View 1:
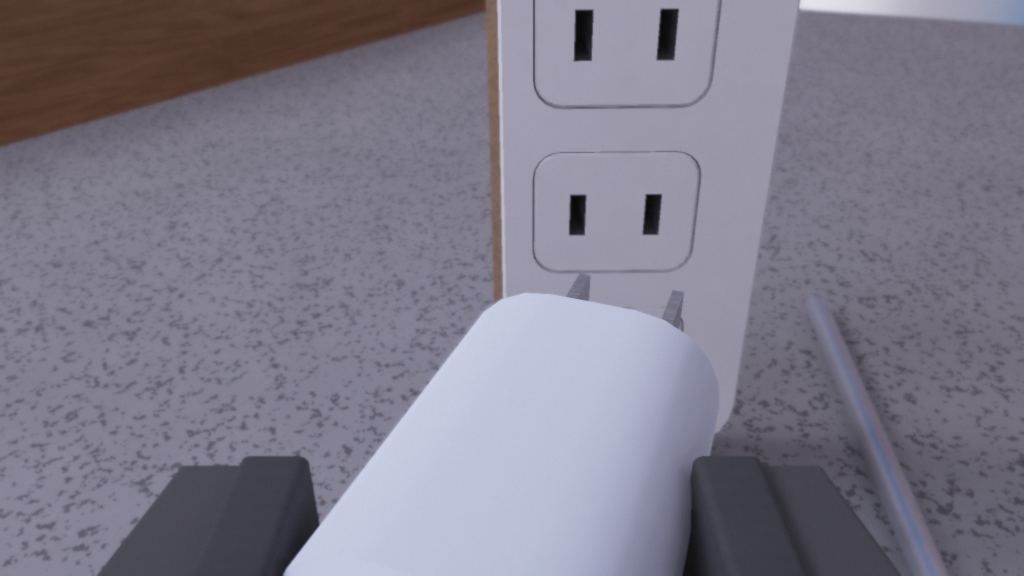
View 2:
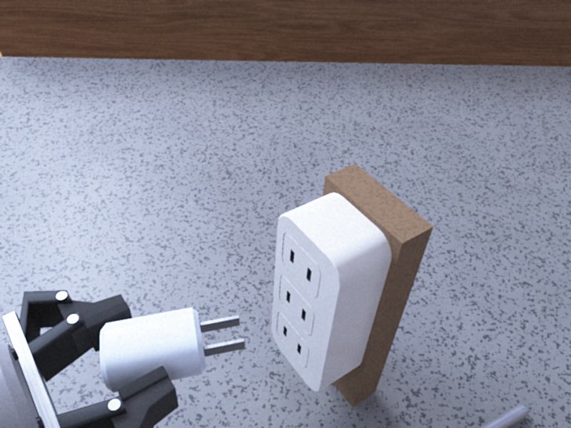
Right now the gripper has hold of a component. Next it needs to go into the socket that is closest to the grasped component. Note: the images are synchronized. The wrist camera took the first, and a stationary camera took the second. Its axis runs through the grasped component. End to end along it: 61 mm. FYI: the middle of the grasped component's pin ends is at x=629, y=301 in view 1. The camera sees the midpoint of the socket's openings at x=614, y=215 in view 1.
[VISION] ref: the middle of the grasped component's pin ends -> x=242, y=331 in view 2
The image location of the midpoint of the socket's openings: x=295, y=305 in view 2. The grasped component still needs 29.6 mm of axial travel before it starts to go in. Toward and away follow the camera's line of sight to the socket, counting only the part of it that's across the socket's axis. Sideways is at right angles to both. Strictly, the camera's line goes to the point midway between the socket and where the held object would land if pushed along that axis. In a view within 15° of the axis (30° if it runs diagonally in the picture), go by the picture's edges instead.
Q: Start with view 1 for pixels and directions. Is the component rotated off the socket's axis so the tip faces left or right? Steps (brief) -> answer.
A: Tip at x=629, y=301
30 mm back along its center line: x=563, y=442
If it were straight, that would be at x=668, y=449
The difference has a component of 100.3 px left
At about 9.69 px/mm, that's 100.3 / 9.69 = 10.4 mm
Its tail end leans asin(10.4 / 30) = 20° that way, so its tip points right
Answer: Right
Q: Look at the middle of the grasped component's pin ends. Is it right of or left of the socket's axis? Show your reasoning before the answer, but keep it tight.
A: Tip at x=629, y=301, socket at x=614, y=215
Gap along the axis ≈ 29.6 mm
Pushed straight in, it lands at x=607, y=213
Its miss has a component of 7.1 px left
Scale that way ≈ 5.94 px/mm
Offset = 7.1 / 5.94 = 1.2 mm
Answer: Left
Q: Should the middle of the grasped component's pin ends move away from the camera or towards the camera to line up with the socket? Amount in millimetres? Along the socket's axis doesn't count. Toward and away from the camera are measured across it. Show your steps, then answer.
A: View 1: tip at x=629, y=301, socket at x=614, y=215
View 2: tip at x=242, y=331, socket at x=295, y=305
Let g be the gap along the axis, d the offset away from view 1's camera, and s the offset to the right in view 1
s ≈ -1.2 mm
In view 1 it looks 11.8 mm out along the axis: 0.42 g + 0.91 d + 0.01 s = 11.8
In view 2 it looks 27.3 mm out along the axis: 0.92 g + 0.27 d - 0.29 s = 27.3
Solving: g = 29.5 mm, d = -0.6 mm
Answer: Away, 0.6 mm
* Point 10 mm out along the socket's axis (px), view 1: x=621, y=240
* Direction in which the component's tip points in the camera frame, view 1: [0.36, -0.48, 0.80]
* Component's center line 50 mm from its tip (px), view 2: x=130, y=353
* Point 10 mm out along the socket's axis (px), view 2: x=278, y=314
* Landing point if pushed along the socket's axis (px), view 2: x=294, y=303
